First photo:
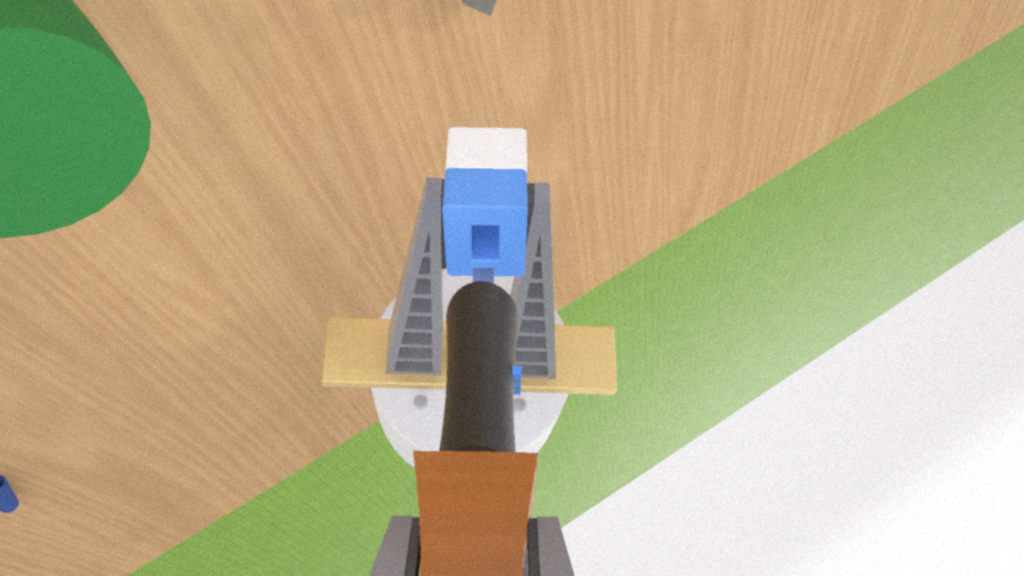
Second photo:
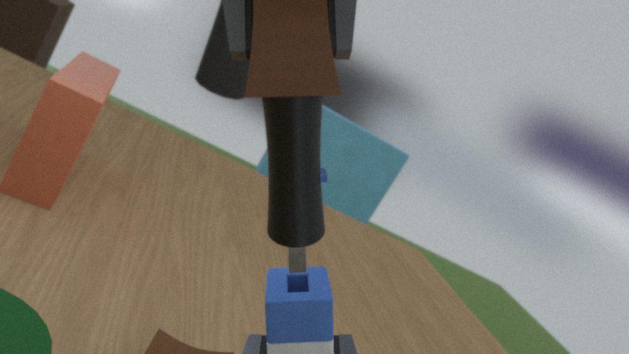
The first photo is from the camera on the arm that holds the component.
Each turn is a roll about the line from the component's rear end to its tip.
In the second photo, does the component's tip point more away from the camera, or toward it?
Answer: away

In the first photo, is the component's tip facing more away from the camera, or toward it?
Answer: away
